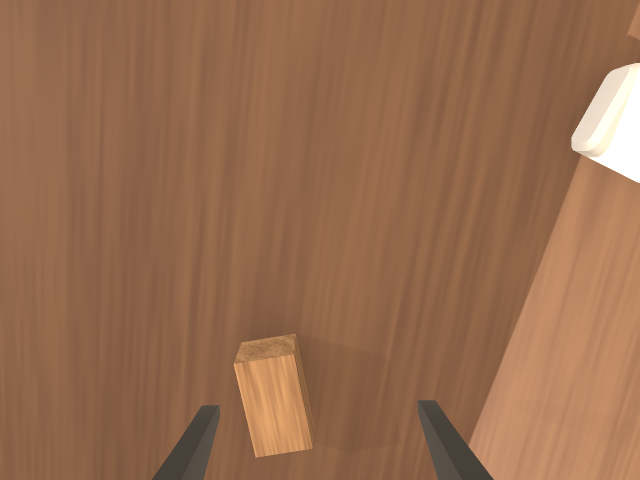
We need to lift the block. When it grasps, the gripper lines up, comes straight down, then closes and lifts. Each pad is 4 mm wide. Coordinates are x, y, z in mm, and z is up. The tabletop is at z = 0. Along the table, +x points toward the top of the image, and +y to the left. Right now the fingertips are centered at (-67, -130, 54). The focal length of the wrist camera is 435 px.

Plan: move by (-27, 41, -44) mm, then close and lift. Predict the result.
A finger hits the block on the way in.
